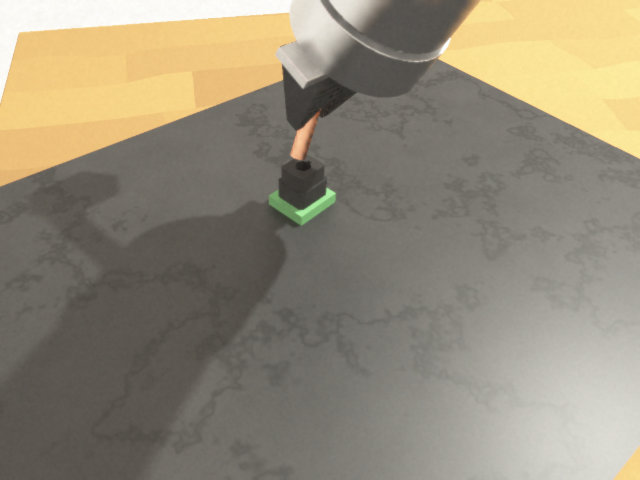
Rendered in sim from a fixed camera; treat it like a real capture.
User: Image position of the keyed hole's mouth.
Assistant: (302, 165)
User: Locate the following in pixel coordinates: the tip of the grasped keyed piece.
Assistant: (297, 156)
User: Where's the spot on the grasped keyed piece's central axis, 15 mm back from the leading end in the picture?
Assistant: (304, 134)
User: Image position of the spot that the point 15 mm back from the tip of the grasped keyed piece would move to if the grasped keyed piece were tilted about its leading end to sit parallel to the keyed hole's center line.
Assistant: (298, 136)
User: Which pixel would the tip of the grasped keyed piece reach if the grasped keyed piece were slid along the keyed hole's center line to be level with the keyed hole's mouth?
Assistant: (297, 169)
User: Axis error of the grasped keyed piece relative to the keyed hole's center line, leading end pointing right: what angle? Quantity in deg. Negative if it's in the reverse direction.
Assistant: -15
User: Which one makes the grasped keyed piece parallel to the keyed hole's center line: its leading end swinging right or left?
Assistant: Right
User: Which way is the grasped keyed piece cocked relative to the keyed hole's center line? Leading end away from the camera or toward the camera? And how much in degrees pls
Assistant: 15 degrees toward
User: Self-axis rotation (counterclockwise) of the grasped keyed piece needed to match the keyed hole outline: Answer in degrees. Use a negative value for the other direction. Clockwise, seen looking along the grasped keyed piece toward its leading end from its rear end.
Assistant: 0
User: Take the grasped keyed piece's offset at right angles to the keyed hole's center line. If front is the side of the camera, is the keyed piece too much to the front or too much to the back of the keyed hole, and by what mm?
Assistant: Too much to the front, 3 mm.
